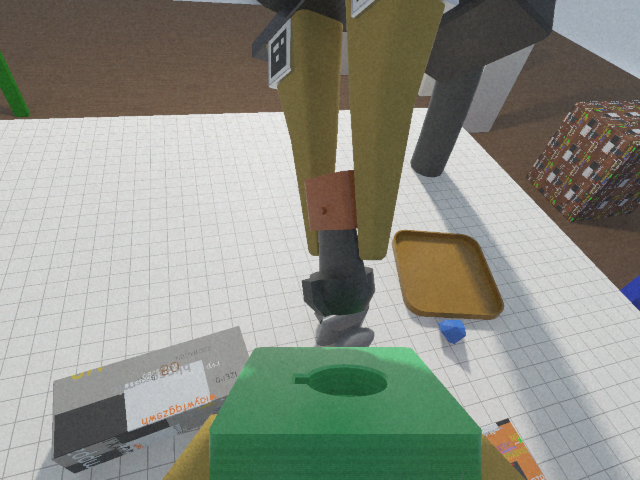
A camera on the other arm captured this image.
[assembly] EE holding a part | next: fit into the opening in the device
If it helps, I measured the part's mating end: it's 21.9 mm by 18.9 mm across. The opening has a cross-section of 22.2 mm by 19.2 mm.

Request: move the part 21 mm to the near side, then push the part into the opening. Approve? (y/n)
No. Tilt the part's tail end 6 degrees right and 5 degrees to the far side, pivoting on its tip. Roll it 34 degrees clockwise, as seen from its tail end. Then make that move, and slide it straight in.
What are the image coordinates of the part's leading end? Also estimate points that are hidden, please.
[345, 308]
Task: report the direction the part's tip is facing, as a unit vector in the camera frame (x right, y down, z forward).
[0.12, 0.99, 0.09]
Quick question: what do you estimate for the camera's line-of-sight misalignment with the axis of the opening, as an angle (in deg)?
69 degrees
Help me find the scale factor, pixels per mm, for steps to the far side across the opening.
1.6
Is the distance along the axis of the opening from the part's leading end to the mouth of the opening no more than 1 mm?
No
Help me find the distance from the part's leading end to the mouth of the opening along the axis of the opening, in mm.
13 mm
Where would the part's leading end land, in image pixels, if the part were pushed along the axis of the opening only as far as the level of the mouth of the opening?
[345, 351]
